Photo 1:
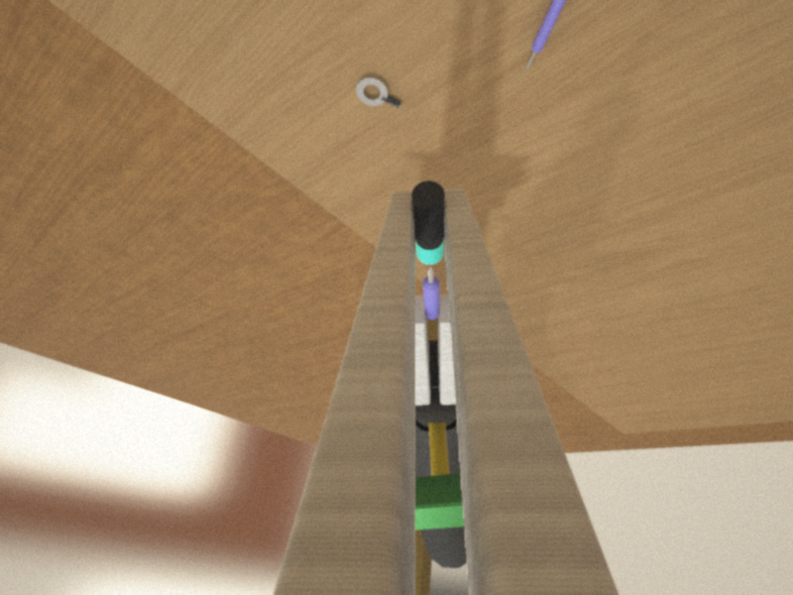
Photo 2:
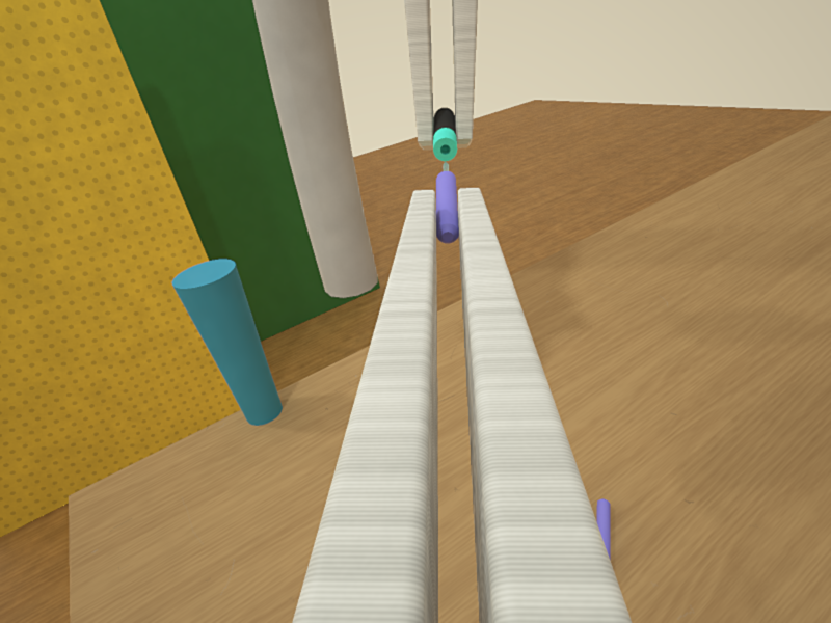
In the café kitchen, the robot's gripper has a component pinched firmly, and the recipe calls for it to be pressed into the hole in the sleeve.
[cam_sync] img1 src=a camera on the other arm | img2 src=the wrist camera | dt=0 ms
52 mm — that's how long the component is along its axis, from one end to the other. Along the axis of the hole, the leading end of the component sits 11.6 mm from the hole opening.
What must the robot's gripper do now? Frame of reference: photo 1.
It's lined up and straight, so slide it straight in.
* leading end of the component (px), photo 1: (430, 266)
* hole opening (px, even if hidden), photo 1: (430, 252)
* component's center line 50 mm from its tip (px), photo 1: (432, 312)
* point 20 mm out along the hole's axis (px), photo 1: (430, 276)
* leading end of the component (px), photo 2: (445, 162)
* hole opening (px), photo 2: (445, 149)
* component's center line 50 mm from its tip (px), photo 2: (447, 233)
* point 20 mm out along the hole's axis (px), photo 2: (445, 171)
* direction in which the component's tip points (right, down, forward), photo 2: [0.03, -0.65, 0.76]
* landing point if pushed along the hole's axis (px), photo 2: (445, 149)
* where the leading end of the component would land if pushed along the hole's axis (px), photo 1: (430, 252)
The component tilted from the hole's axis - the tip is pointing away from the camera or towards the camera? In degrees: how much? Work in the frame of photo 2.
0°
